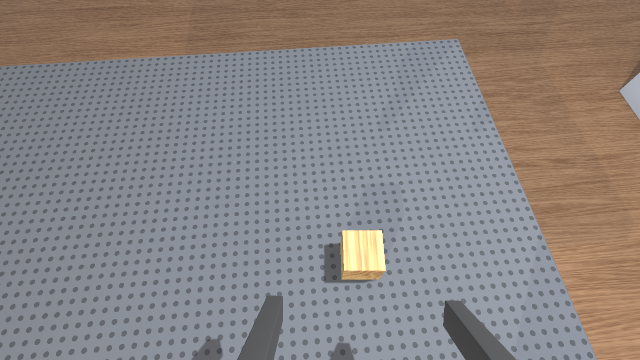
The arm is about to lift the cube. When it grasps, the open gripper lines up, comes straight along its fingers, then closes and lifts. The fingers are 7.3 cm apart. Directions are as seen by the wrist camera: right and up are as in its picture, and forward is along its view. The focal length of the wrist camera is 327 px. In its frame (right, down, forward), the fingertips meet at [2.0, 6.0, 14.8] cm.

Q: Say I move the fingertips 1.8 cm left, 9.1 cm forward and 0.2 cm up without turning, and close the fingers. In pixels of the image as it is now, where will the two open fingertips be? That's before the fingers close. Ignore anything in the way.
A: [273, 257] and [372, 259]

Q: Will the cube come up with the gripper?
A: No.
